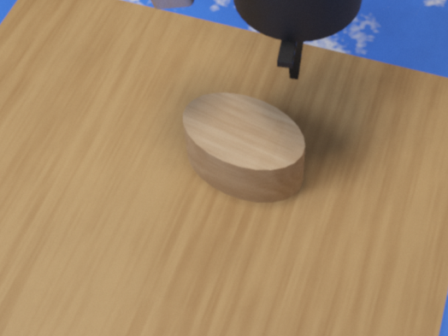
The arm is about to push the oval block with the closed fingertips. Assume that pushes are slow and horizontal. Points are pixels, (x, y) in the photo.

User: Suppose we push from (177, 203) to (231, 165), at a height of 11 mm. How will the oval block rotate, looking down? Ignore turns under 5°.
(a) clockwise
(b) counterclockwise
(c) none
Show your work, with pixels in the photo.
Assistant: In the photo, it goes mostly right.
The center of mass is at (243, 147). Projected to the push's height, it's at (244, 155).
The push's line passes through the center of mass.
Pushing right, through the center of mass, slides it with almost no turn.
Answer: c
